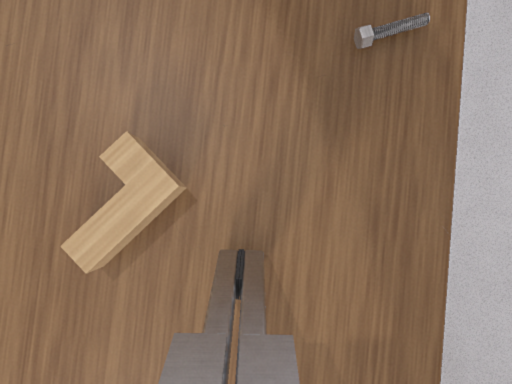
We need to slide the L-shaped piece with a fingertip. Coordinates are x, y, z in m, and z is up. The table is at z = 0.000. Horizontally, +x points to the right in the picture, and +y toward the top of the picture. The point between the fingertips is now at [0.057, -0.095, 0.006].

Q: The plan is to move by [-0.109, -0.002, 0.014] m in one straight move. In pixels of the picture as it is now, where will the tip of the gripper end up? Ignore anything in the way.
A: [61, 266]

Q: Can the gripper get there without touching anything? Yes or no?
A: No

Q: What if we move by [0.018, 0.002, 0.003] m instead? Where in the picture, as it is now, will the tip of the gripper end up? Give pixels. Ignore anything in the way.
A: [268, 257]

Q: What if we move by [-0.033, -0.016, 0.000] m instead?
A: [190, 284]

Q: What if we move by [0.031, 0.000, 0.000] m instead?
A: [289, 258]

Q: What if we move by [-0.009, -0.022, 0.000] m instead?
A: [227, 293]
